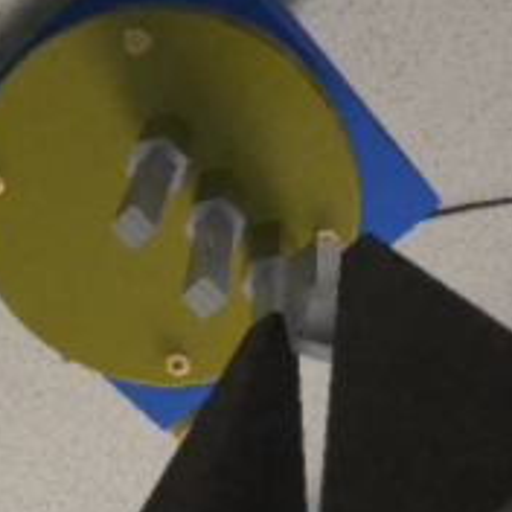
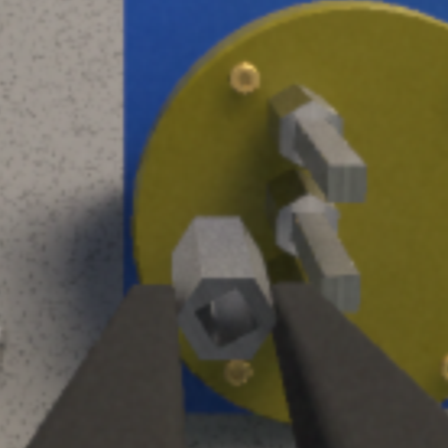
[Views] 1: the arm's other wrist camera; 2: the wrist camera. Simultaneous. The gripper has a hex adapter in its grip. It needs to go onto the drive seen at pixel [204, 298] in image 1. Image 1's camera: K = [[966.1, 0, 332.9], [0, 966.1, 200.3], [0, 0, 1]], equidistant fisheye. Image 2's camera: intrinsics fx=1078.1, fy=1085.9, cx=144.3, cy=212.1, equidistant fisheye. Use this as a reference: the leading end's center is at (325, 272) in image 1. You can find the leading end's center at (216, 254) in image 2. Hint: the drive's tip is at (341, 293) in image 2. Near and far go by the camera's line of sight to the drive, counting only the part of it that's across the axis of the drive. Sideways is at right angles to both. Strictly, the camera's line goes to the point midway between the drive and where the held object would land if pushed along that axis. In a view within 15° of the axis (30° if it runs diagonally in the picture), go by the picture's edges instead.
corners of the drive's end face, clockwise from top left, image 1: (180, 297), (204, 275), (228, 299), (203, 320)
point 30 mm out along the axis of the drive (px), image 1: (193, 376)
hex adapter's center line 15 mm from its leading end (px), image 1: (325, 303)
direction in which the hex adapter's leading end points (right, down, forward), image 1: [-0.01, -0.26, 0.96]
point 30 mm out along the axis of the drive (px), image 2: (377, 365)
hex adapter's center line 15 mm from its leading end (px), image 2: (222, 293)
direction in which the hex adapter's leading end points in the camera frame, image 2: [0.00, -0.33, 0.94]
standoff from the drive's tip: 6.5 mm
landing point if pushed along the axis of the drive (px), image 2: (213, 242)
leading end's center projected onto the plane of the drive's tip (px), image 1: (323, 258)

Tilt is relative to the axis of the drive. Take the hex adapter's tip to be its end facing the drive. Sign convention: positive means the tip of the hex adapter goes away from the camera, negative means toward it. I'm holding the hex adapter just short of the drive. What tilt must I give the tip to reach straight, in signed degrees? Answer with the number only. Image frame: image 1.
-3

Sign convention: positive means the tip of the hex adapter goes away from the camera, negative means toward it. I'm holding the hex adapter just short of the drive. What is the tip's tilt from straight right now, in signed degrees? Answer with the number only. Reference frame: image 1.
3

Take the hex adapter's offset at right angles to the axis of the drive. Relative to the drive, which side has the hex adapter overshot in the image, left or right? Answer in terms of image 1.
Right

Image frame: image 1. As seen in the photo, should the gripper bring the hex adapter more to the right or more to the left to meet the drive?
It should bring it more to the left.

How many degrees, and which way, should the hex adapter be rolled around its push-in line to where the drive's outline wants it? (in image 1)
30° clockwise.

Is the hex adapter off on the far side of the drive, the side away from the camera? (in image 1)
No

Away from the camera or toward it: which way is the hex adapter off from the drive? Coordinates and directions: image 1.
toward

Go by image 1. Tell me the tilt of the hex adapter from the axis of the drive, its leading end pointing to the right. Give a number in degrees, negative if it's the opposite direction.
3

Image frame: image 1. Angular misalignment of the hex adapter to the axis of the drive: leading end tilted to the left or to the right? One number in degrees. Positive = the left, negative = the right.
-3
